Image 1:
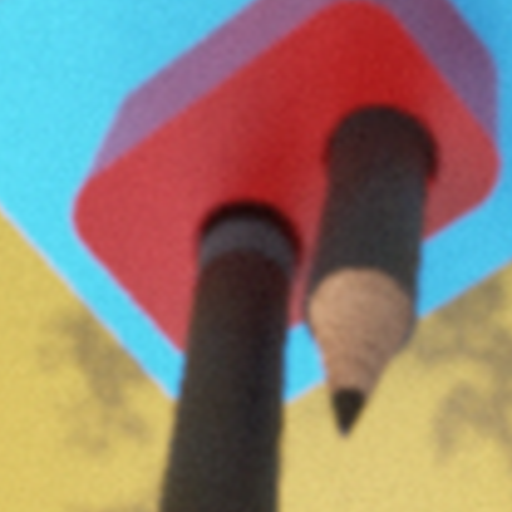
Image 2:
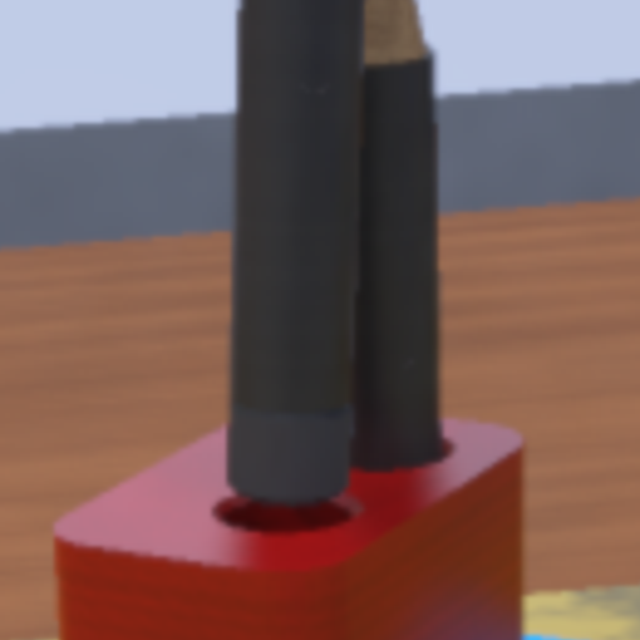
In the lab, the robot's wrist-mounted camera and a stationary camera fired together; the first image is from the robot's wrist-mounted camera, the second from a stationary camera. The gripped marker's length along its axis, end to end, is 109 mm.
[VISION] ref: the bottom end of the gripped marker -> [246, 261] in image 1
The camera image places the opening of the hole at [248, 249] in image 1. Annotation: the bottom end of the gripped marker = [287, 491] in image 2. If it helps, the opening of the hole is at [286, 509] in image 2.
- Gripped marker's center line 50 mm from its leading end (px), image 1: [226, 436]
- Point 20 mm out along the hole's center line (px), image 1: [231, 312]
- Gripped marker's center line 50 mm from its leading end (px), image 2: [300, 50]
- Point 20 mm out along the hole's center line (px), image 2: [280, 339]
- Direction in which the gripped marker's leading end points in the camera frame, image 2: [0.00, 0.95, 0.31]
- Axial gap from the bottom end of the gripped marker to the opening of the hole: 2.4 mm
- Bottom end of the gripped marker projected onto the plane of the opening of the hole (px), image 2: [288, 511]
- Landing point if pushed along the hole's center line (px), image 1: [247, 253]
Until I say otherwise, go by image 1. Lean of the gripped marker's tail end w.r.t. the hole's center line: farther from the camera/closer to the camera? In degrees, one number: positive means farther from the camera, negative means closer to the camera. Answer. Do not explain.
-2.0
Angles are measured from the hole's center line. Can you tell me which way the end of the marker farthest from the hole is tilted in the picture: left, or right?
Right
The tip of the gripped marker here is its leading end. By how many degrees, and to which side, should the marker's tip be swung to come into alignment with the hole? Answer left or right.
3.7 degrees, right
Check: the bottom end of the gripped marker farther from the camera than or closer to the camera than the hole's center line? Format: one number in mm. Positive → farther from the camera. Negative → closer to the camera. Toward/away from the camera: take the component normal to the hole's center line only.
0.8
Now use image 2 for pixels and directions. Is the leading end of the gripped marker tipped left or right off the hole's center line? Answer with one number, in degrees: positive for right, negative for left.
-3.3
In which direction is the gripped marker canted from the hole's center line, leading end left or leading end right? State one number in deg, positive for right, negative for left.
-3.3
